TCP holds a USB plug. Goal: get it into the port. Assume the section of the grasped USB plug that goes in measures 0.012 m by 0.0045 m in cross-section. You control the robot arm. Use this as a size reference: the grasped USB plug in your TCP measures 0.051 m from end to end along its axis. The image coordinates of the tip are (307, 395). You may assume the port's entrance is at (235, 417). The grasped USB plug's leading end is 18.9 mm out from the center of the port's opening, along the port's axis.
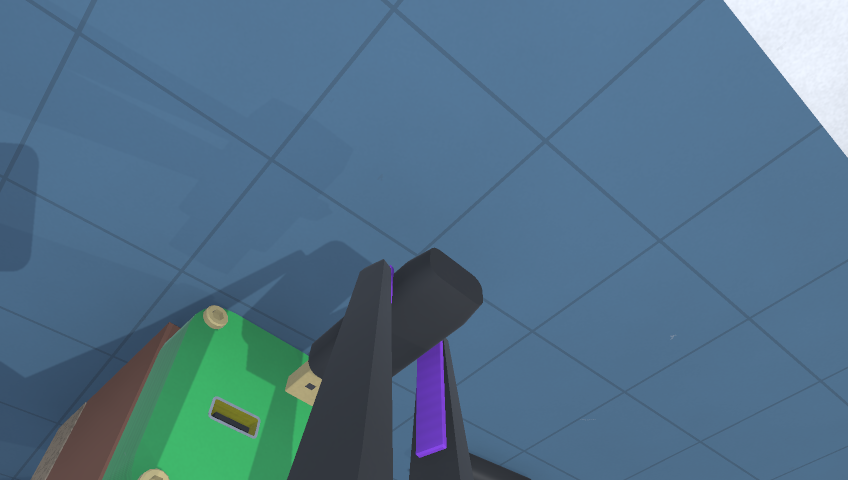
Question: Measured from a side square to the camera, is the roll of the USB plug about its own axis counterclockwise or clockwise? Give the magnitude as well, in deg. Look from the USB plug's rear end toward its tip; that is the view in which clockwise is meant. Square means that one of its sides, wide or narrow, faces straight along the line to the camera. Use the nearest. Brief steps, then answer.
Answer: Across its tip, its midline runs from (286, 383) to (327, 406)
Square to the camera, that would run from (291, 375) to (322, 416)
So it's rolled about 31° counterclockwise
So: Counterclockwise, 31°
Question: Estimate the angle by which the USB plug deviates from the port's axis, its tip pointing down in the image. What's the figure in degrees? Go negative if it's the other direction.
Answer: 2
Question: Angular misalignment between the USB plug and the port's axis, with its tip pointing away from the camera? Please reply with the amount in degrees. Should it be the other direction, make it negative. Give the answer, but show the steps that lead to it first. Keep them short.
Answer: If it were straight, the USB plug would be seen about 47° from end-on
It's seen about 45° from end-on
Its rear end leans 47 - 45 = 2° toward the camera, so its tip points away from the camera
So: 2
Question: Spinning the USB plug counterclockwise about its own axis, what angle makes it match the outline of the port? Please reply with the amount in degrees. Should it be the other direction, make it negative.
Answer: 3
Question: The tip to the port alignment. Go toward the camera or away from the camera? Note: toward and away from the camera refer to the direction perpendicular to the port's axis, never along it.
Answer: Toward
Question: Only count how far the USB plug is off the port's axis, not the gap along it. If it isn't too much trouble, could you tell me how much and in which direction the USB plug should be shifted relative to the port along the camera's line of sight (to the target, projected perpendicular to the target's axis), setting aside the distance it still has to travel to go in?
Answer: 4.2 mm toward the camera
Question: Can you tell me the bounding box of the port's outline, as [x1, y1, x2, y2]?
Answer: [210, 398, 258, 436]
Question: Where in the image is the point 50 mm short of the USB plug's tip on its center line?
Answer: (455, 277)
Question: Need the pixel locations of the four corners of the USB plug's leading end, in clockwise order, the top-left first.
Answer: (288, 376), (329, 399), (326, 414), (284, 391)
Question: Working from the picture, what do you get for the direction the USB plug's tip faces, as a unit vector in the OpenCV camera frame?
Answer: [-0.67, 0.59, 0.45]
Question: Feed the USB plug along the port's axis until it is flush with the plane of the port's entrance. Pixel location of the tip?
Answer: (260, 429)
